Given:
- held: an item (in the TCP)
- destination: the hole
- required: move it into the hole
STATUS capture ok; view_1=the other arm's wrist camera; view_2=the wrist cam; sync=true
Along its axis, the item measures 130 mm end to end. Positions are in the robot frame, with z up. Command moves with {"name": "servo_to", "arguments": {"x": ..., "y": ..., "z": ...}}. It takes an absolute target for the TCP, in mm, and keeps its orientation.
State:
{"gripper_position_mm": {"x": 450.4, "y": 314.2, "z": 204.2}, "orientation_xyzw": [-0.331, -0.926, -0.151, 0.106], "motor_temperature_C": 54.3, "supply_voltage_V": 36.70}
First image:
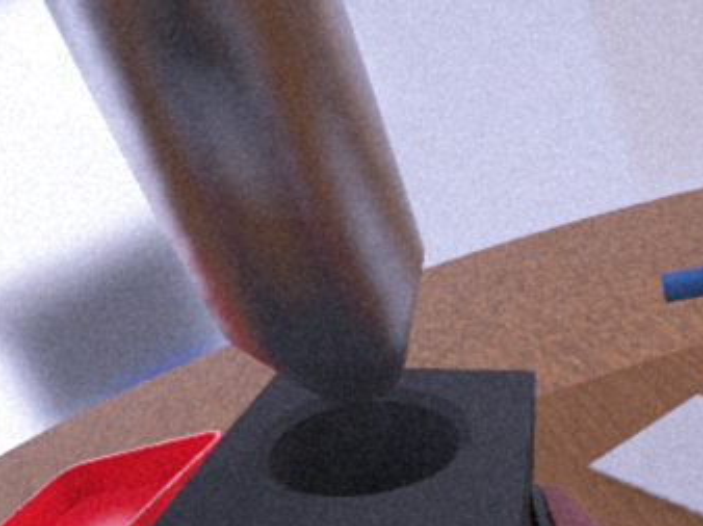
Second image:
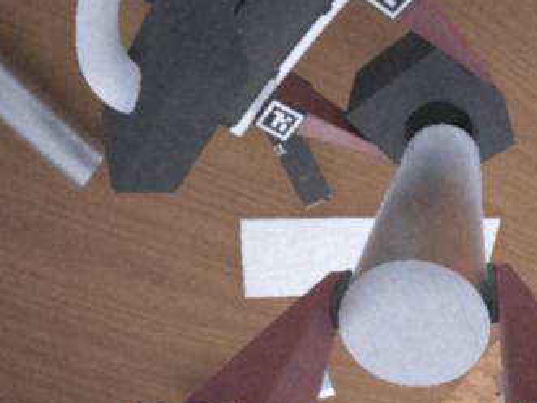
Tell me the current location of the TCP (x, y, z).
{"x": 450.4, "y": 314.2, "z": 204.2}
